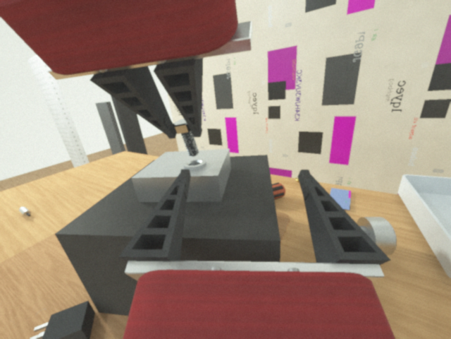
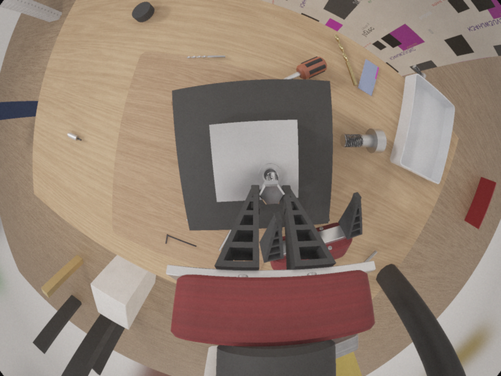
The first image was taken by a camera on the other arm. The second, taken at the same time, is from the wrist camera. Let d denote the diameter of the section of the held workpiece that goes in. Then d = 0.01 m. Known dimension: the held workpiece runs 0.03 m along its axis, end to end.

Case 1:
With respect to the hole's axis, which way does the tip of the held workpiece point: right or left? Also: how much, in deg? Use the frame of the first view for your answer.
right, 9 degrees

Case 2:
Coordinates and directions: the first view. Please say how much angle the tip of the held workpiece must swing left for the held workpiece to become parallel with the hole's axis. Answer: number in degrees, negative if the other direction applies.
9

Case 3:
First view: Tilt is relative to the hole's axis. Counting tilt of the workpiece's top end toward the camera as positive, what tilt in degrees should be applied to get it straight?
-7°

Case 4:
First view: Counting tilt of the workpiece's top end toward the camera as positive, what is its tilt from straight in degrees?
7°
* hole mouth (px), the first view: (194, 162)
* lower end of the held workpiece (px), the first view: (194, 154)
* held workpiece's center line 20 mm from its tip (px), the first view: (186, 133)
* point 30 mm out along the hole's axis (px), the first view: (188, 129)
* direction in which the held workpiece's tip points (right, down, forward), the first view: [0.22, 0.82, 0.52]
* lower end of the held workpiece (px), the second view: (272, 177)
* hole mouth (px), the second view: (270, 175)
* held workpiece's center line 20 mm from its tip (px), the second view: (271, 188)
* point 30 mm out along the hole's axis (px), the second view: (273, 185)
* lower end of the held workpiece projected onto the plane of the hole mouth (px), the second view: (271, 175)
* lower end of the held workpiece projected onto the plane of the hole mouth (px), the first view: (195, 162)

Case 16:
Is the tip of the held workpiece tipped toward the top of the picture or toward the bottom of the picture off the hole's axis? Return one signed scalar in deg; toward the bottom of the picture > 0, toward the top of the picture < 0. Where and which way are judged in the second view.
-10

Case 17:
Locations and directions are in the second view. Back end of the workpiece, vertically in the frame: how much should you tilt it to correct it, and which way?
10°, up
